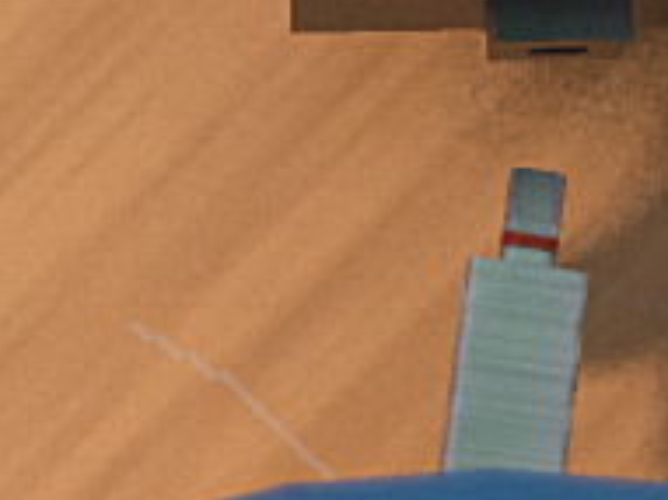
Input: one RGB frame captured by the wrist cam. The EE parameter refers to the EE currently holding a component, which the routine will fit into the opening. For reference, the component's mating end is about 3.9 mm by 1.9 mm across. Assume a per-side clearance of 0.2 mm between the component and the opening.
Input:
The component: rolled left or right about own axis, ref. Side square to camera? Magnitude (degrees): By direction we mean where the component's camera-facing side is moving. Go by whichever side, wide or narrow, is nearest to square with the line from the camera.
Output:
Can't tell exactly from this view: somewhere between 3° left and 25° right. A closer look or another angle would help.
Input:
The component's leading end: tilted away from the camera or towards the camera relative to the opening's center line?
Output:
Away
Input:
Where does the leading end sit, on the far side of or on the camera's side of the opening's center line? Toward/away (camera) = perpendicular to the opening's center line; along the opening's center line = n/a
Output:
Far side
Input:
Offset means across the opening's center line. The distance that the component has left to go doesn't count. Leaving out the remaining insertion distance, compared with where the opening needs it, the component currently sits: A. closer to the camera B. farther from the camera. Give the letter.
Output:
B
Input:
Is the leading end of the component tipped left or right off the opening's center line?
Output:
Right
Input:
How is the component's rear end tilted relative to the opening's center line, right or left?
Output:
Left
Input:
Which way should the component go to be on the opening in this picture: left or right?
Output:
right
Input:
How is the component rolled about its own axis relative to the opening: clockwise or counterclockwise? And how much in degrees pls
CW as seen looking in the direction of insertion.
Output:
Hard to tell from this view: probably between 23° clockwise and 6° counterclockwise. A closer look or another angle would help.
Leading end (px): (538, 173)
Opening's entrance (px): (558, 50)
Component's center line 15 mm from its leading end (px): (511, 391)
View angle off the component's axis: 72°
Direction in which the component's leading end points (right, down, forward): [0.12, -0.97, 0.23]
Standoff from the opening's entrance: 8 mm
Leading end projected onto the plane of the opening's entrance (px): (533, 61)
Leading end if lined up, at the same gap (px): (563, 166)
